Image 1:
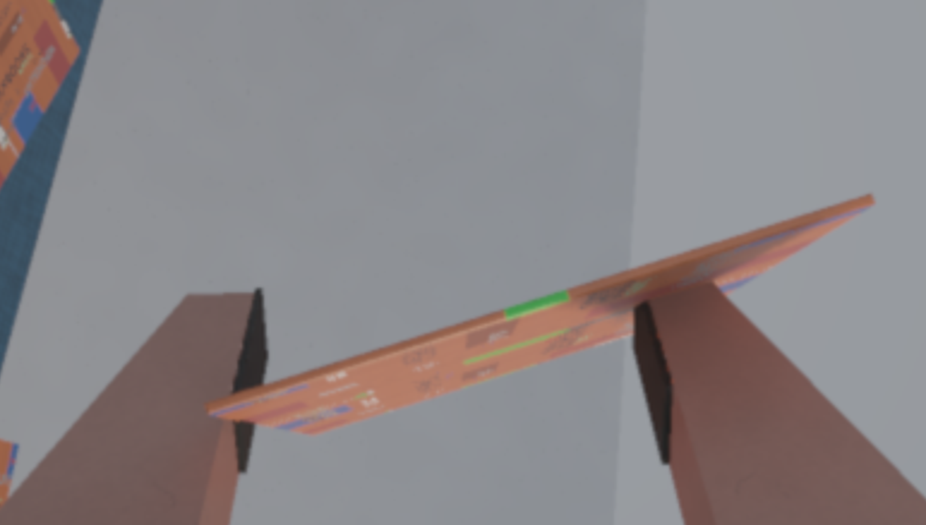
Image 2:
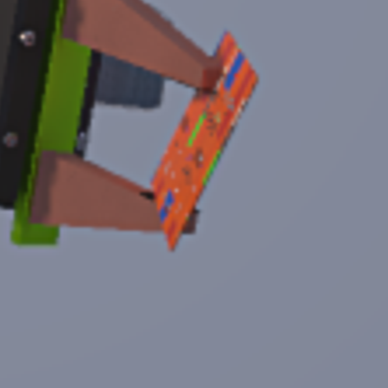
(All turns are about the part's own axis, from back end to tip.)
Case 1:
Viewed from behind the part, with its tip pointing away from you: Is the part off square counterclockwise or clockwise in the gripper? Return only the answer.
counterclockwise
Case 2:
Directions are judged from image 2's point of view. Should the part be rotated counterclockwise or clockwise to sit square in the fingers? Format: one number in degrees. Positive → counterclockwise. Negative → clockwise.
16
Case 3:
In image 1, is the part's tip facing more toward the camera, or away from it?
away
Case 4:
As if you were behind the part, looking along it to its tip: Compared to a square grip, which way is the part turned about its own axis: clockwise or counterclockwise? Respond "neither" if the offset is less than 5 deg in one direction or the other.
counterclockwise
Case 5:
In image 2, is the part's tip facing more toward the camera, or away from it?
toward
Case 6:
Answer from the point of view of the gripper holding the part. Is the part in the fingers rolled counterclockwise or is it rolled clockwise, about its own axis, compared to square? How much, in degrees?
counterclockwise, 16 deg
